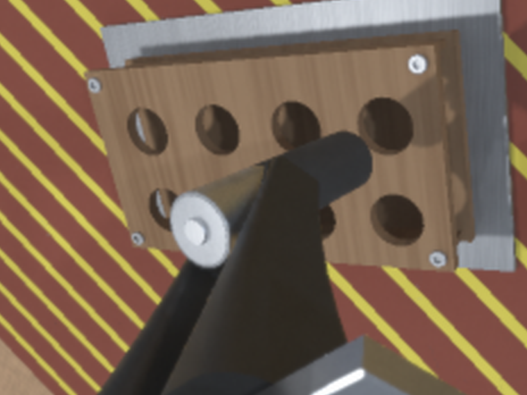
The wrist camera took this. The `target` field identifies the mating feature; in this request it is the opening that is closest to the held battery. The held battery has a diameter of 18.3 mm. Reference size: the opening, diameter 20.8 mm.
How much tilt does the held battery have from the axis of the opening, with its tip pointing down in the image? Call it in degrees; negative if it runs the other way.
4
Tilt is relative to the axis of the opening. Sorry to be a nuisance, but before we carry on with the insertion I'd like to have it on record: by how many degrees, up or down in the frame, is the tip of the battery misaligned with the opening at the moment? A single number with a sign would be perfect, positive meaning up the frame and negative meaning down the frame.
-4°
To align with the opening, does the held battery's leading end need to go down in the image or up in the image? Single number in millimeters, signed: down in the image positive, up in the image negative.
-1.6
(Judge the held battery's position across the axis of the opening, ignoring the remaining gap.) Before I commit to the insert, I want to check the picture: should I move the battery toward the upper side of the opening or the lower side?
Move it toward the upper side in the picture.
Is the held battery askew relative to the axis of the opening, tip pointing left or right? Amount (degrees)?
Right, 7°
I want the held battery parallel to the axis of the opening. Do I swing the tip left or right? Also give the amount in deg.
Left, 7°
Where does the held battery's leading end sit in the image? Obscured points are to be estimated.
[347, 159]
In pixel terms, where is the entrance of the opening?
[384, 126]
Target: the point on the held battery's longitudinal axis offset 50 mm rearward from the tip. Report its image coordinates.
[241, 210]
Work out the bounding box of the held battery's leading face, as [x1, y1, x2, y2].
[322, 130, 373, 188]
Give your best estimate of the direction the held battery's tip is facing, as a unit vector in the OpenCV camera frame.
[0.51, -0.30, 0.80]
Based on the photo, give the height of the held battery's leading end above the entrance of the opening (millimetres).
30.1 mm
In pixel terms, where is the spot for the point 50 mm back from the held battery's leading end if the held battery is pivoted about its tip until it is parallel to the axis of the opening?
[263, 227]
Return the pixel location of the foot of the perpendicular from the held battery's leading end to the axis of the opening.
[349, 155]
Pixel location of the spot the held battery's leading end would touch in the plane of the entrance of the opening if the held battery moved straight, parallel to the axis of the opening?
[383, 131]
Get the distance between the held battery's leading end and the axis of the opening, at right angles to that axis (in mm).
1.7 mm
